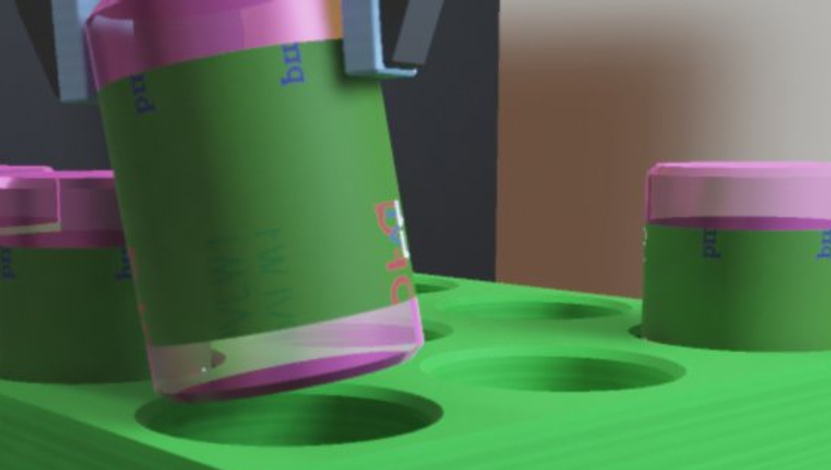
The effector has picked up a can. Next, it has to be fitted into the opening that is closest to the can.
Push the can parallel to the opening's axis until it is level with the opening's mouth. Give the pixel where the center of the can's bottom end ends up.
(291, 409)
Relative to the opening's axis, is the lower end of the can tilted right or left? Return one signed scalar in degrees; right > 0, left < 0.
10
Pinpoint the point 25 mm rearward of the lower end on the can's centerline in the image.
(265, 233)
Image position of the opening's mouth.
(289, 410)
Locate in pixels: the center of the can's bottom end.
(291, 375)
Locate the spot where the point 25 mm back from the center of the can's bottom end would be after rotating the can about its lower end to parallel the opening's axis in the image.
(290, 231)
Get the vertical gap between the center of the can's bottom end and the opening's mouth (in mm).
6.0
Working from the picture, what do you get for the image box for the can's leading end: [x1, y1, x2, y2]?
[169, 350, 413, 402]
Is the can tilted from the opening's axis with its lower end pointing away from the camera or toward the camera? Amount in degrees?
4° toward
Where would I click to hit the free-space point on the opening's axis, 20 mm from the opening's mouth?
(288, 296)
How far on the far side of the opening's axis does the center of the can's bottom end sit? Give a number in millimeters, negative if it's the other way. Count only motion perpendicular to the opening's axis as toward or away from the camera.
1.2
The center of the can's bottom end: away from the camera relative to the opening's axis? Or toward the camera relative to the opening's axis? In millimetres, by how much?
1.2 mm away
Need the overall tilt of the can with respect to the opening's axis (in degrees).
10
